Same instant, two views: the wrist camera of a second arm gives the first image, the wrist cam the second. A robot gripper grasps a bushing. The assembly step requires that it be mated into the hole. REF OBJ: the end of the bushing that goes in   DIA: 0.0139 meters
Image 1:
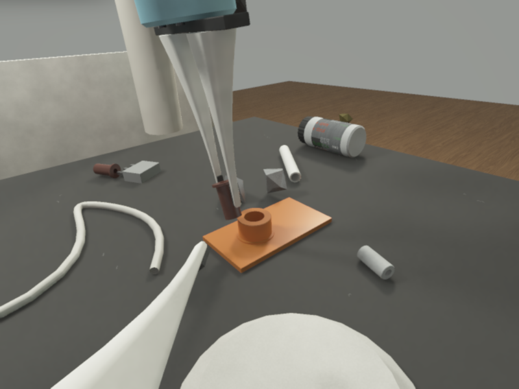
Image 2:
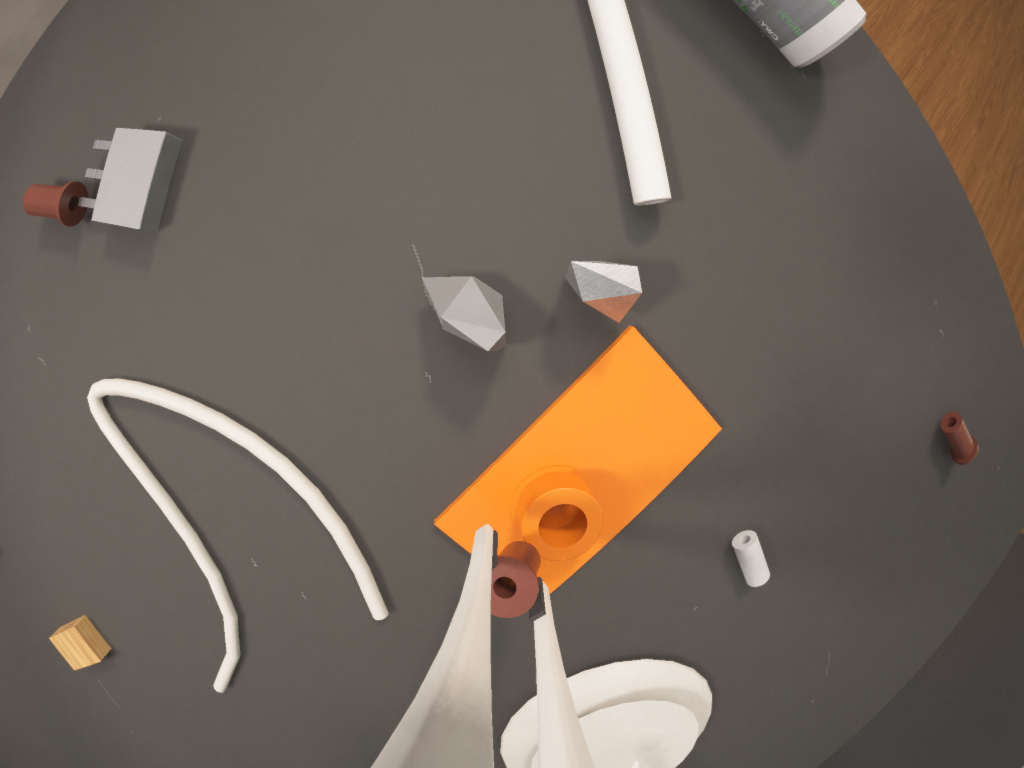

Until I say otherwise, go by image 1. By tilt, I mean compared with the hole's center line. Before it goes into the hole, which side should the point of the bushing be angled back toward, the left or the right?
It should be angled back toward the left.
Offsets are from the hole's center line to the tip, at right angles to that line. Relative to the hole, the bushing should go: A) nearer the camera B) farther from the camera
B
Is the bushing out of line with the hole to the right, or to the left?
left
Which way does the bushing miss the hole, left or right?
left
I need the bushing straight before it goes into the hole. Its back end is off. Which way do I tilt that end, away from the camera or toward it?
Toward the camera.
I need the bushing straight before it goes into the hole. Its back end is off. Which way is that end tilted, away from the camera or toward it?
Away from the camera.
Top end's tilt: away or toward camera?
away
